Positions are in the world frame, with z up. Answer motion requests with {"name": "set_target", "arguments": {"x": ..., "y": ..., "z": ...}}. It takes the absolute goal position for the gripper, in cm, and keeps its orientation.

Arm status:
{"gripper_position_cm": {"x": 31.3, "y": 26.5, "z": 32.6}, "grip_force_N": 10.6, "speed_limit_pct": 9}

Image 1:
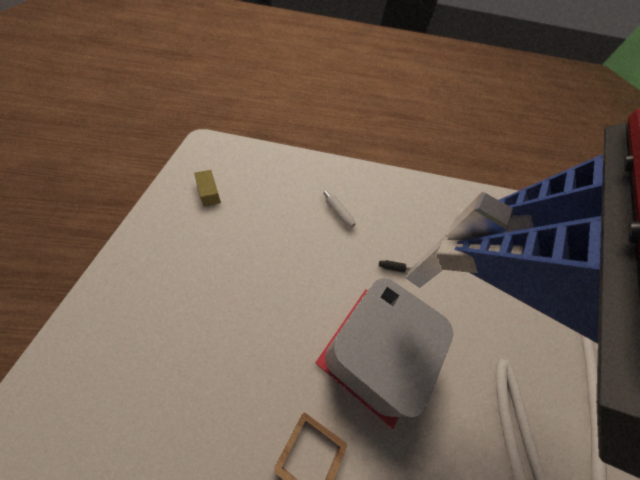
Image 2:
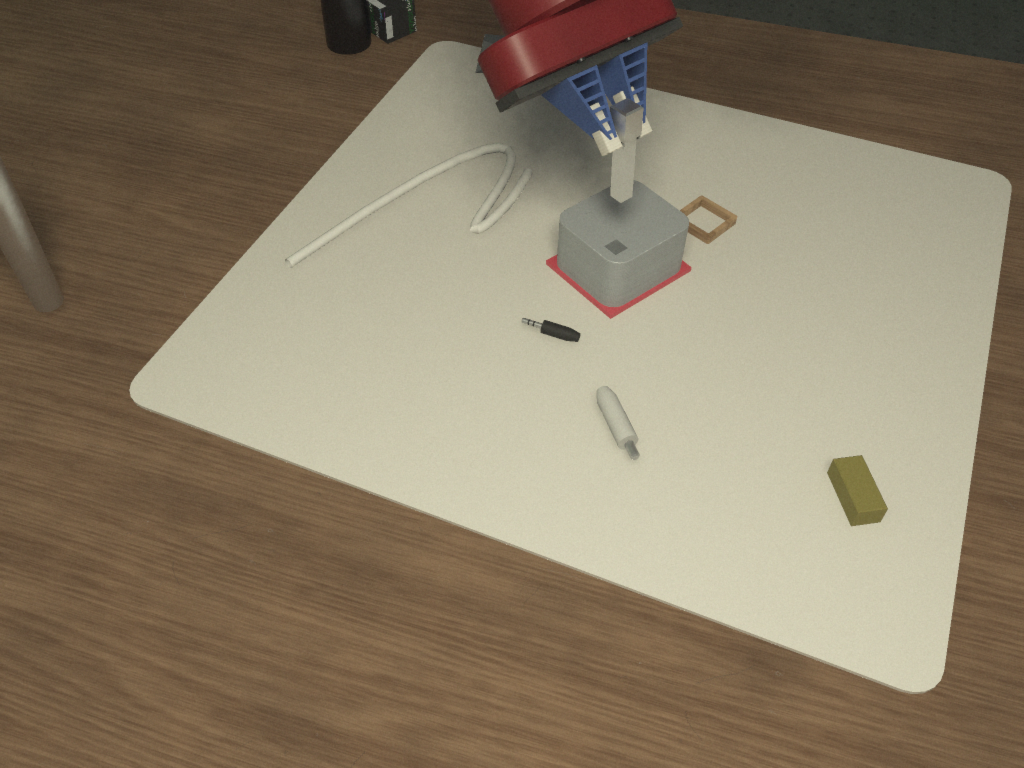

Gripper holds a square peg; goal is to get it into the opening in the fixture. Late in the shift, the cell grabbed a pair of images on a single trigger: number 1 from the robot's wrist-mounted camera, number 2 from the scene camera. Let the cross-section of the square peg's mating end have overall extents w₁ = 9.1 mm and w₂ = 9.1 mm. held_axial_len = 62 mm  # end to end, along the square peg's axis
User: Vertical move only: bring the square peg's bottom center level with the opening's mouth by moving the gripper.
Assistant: {"name": "set_target", "arguments": {"x": 31.3, "y": 26.5, "z": 28.9}}

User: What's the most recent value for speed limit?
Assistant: 9%
